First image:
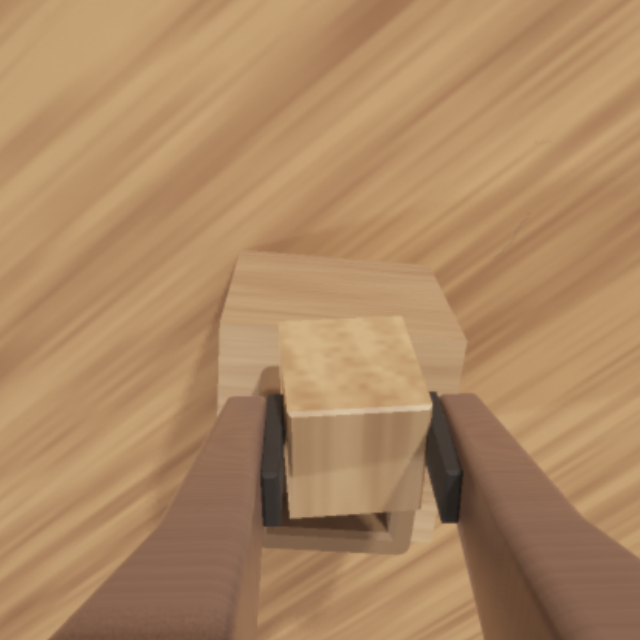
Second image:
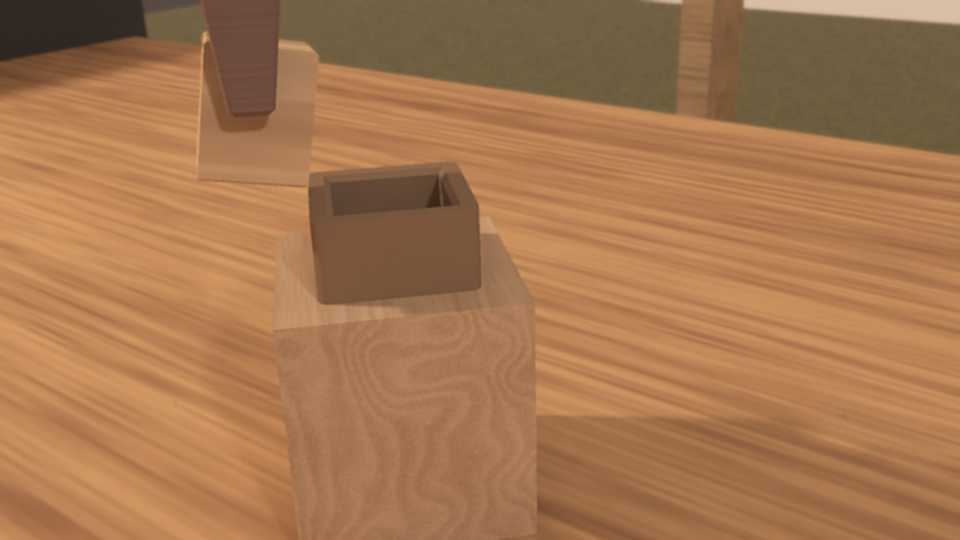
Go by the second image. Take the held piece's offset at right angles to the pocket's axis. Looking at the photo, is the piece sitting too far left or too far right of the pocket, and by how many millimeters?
Too far left, 28 mm
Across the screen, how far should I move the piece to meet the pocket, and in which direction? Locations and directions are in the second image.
28 mm to the right
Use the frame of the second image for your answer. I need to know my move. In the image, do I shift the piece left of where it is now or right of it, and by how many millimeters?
Right of it, 28 mm
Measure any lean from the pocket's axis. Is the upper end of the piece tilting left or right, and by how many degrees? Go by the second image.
Right, 10 degrees
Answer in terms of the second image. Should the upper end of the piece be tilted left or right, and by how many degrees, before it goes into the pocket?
Left, 10 degrees
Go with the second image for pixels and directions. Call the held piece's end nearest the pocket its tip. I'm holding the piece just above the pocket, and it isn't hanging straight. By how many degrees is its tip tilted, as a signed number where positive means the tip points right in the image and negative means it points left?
-10°
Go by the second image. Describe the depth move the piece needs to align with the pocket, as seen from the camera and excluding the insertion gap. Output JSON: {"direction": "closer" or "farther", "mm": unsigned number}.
{"direction": "farther", "mm": 2}
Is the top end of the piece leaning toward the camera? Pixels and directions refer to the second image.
No
